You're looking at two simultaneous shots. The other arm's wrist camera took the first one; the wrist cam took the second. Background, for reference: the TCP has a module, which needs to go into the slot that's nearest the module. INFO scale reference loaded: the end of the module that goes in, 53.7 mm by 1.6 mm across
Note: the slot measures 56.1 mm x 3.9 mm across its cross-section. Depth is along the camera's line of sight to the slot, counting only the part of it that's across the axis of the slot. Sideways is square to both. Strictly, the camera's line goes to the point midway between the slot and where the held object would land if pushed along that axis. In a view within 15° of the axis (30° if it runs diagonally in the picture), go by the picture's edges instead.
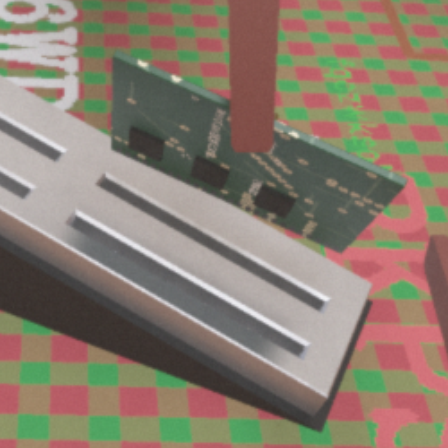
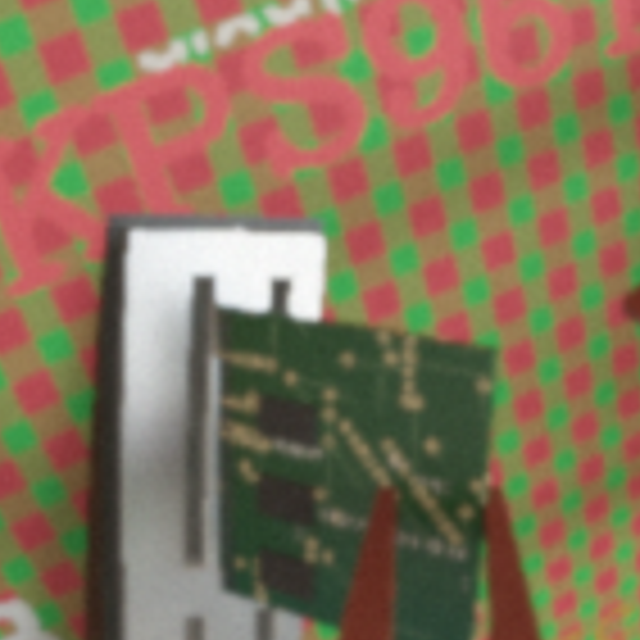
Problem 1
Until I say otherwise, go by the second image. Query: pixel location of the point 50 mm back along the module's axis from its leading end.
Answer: (472, 516)
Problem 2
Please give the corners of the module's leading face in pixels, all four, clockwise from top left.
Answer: (213, 307), (219, 306), (224, 583), (218, 587)
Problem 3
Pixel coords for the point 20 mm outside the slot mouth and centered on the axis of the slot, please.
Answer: (231, 454)
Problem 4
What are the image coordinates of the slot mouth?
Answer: (198, 426)
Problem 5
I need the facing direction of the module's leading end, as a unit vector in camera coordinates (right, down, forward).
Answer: [-0.88, -0.20, 0.42]
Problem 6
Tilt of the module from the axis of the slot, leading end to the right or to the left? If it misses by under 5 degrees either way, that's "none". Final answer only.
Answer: Left
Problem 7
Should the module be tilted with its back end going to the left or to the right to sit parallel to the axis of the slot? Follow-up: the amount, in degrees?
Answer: Left, 33 degrees
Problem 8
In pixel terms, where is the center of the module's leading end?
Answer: (217, 452)
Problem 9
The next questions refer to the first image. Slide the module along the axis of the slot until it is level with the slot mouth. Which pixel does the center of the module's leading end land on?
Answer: (205, 237)
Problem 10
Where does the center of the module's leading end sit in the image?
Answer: (226, 198)
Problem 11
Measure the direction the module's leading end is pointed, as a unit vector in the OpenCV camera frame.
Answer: [-0.01, 0.26, 0.97]
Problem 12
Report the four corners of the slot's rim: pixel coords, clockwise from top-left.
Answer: (106, 174), (326, 299), (321, 310), (99, 184)
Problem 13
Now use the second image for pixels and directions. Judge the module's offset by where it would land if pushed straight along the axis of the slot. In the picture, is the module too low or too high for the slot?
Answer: It's too low in the picture.
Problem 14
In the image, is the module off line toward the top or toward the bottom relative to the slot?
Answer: Toward the bottom
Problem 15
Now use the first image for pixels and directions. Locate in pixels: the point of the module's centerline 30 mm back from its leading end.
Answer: (242, 156)
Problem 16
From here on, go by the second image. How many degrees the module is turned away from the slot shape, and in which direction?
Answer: 5° counterclockwise
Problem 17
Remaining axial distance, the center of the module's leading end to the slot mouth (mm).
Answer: 13 mm
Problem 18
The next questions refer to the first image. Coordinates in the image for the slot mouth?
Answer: (212, 241)
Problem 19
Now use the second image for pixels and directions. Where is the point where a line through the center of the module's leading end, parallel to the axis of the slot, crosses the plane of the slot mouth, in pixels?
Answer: (197, 435)
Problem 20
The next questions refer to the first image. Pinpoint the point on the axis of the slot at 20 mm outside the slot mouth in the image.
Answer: (245, 179)
